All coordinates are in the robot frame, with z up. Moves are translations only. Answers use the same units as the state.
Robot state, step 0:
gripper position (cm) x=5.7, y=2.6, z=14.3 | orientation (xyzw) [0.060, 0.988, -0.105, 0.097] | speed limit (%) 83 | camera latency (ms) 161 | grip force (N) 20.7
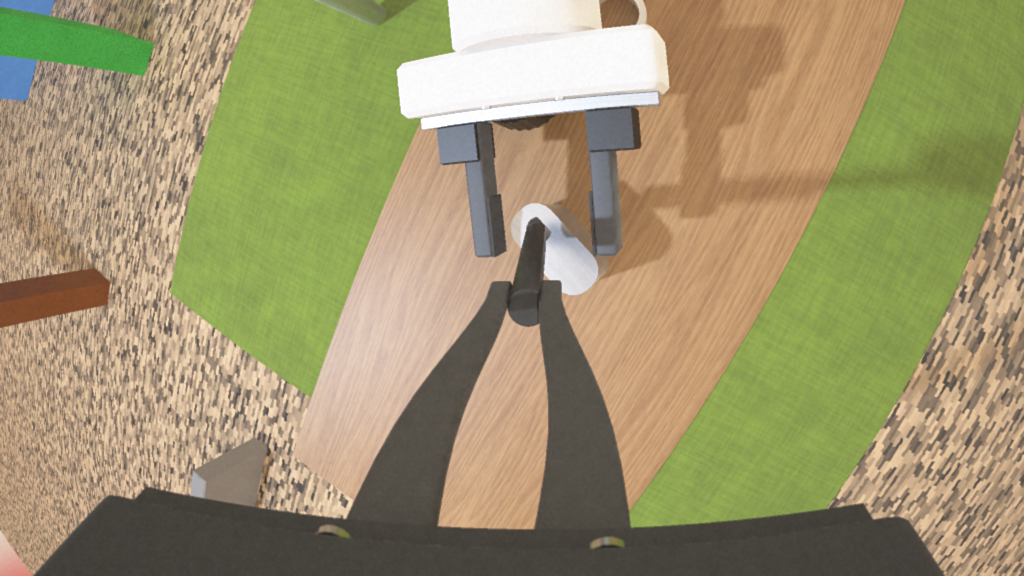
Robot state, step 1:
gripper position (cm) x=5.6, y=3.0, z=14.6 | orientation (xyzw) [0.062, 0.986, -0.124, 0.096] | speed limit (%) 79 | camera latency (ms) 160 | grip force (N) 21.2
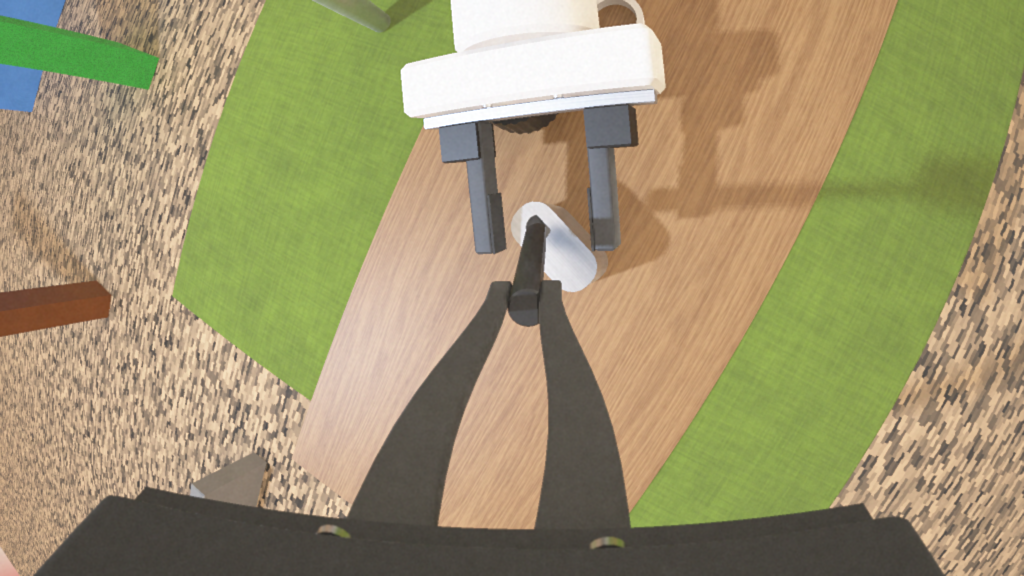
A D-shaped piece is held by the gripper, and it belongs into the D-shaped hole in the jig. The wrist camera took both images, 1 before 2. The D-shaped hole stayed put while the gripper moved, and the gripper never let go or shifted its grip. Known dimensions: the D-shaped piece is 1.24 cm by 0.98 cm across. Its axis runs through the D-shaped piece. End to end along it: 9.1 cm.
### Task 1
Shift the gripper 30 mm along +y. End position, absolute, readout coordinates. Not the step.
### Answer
x=5.6, y=6.0, z=14.6

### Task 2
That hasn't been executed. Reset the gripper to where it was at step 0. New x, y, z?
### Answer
x=5.7, y=2.6, z=14.3
